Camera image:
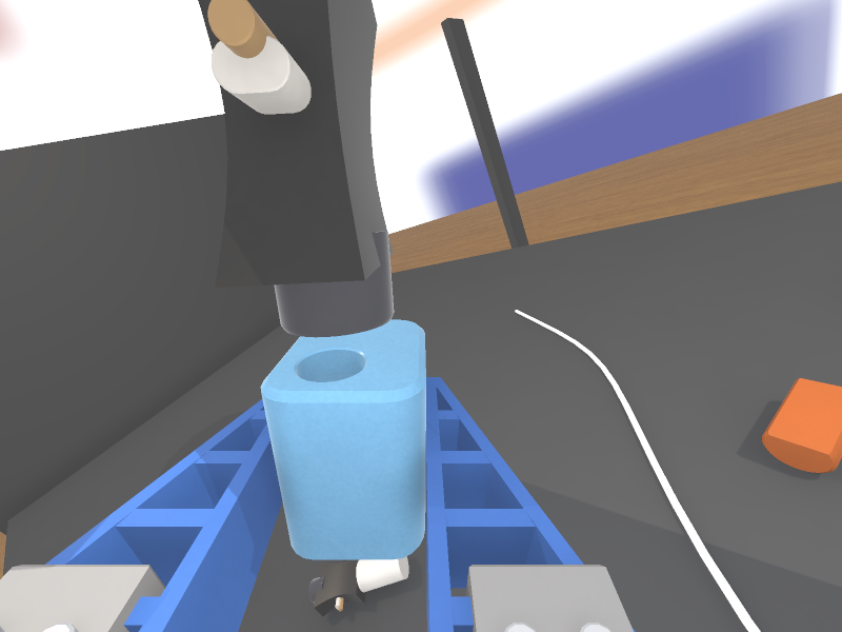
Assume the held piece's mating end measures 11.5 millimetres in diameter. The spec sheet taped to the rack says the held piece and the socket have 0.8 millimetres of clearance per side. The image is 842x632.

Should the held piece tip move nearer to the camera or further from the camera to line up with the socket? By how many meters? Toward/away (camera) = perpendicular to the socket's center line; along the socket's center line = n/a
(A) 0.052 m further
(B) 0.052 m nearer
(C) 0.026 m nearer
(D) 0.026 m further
D
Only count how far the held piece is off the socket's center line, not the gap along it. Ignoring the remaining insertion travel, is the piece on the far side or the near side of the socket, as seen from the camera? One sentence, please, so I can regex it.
It is on the near side.
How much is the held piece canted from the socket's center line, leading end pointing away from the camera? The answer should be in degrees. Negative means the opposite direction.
-6.1
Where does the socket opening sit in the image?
(331, 363)
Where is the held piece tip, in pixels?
(339, 320)
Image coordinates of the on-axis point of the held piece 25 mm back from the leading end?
(307, 40)
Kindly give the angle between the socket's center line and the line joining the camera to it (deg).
62.4 degrees
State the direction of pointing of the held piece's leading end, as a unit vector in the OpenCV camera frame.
[0.05, 0.96, 0.26]
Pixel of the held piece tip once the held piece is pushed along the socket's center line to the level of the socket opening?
(352, 458)
